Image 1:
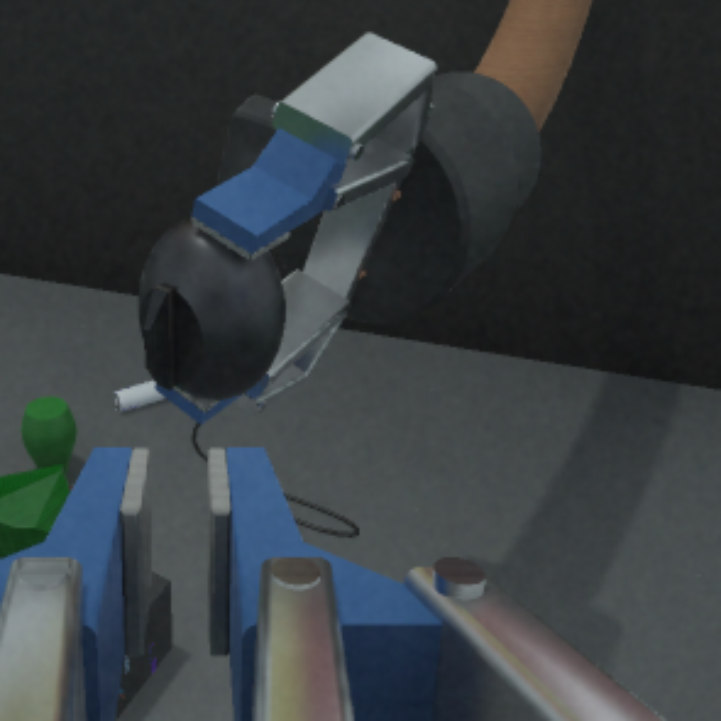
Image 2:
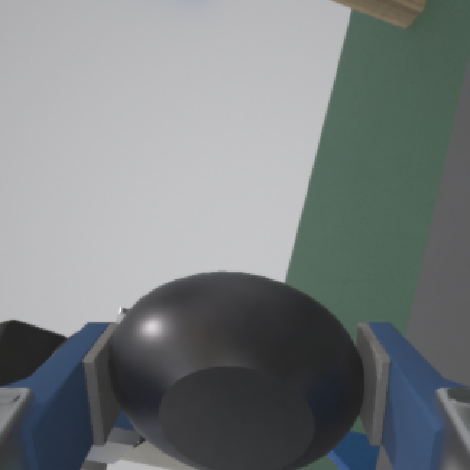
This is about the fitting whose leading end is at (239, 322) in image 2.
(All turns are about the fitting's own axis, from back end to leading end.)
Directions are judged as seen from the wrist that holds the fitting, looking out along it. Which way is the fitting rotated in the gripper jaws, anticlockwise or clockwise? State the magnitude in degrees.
14.9° clockwise

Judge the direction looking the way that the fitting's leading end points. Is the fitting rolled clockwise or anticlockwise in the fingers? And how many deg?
14.9° clockwise

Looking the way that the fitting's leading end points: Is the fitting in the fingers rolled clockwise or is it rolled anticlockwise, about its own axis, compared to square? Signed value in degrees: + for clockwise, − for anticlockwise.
14.9

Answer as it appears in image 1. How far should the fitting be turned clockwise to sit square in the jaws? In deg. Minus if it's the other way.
14.9

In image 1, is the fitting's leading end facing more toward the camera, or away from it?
Toward
